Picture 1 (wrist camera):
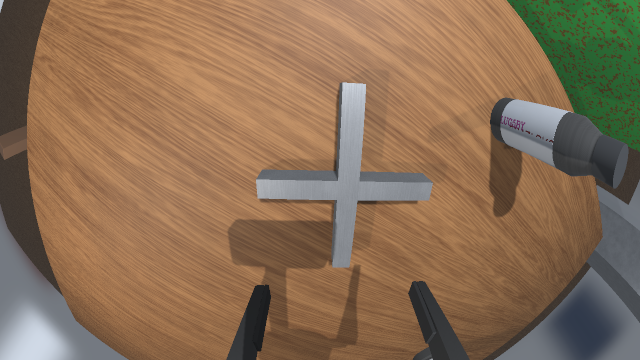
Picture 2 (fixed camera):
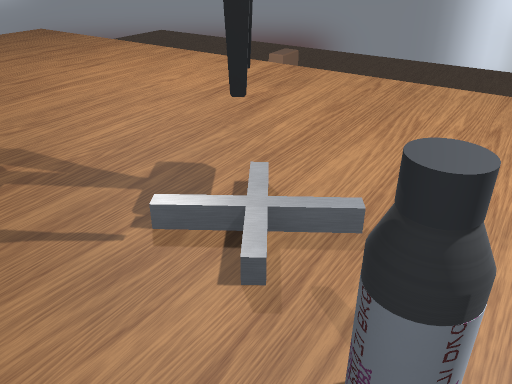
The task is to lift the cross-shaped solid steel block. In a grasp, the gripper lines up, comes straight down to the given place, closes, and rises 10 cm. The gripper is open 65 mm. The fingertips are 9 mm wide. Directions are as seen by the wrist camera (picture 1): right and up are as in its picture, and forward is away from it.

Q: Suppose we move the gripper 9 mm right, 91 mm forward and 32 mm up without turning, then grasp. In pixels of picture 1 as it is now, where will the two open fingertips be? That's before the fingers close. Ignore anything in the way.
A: (303, 202) and (382, 202)

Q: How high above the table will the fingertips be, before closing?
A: 9 mm

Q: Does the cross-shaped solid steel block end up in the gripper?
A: Yes
